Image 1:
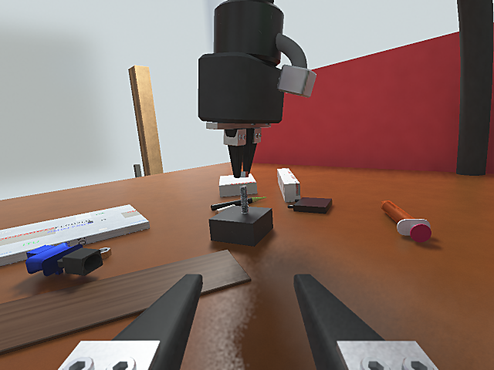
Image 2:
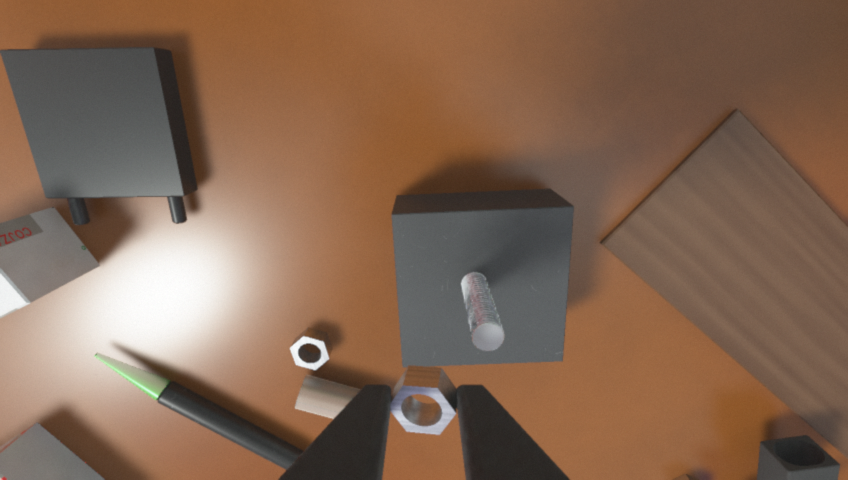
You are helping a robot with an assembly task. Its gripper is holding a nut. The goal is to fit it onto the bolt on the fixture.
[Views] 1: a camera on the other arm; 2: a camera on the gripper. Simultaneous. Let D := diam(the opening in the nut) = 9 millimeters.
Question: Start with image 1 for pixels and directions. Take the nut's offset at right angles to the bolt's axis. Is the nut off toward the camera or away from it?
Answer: away

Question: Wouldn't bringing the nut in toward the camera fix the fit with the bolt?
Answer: Yes

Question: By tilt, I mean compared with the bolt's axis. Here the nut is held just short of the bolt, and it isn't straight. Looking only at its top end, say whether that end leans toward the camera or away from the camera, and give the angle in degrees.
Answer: Away from the camera, 10°
